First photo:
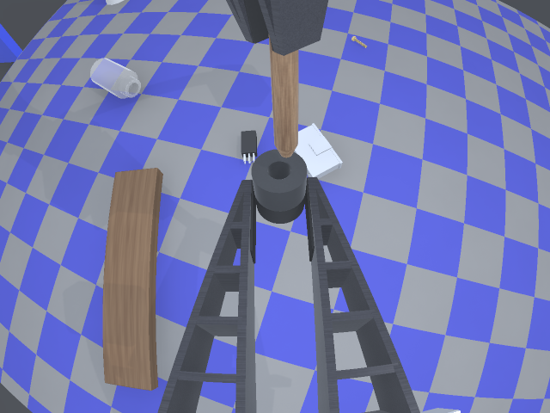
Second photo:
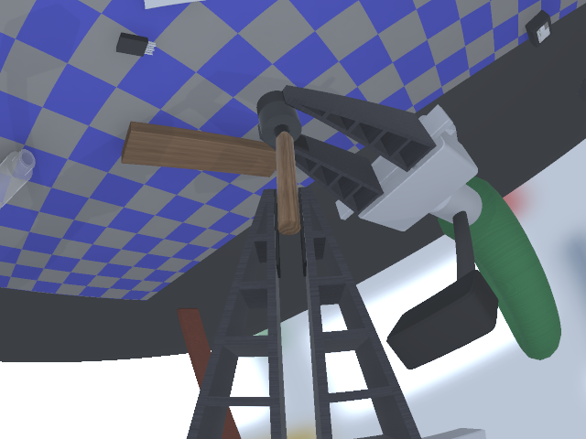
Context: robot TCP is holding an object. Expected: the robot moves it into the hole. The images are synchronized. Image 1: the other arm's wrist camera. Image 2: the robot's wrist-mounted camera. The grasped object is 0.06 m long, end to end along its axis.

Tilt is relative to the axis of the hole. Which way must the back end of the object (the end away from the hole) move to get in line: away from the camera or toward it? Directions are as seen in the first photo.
Toward it
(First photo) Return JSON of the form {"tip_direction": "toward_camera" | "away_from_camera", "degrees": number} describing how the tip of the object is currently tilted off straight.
{"tip_direction": "toward_camera", "degrees": 9}
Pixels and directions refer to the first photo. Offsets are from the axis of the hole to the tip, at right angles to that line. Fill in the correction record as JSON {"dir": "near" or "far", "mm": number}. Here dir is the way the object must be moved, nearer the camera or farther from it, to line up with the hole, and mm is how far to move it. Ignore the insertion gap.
{"dir": "near", "mm": 1.7}
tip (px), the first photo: (286, 154)
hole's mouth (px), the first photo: (279, 169)
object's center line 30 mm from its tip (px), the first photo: (284, 80)
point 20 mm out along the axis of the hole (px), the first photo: (277, 132)
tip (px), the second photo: (284, 134)
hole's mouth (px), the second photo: (281, 131)
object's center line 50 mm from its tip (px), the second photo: (288, 207)
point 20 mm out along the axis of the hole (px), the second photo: (288, 156)
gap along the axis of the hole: 7.1 mm
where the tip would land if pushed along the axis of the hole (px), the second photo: (282, 126)
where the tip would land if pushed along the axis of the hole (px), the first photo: (286, 166)
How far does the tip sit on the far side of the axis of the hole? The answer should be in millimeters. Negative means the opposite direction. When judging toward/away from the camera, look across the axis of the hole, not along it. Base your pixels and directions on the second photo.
-3.2
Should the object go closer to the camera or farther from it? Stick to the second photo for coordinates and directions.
Farther
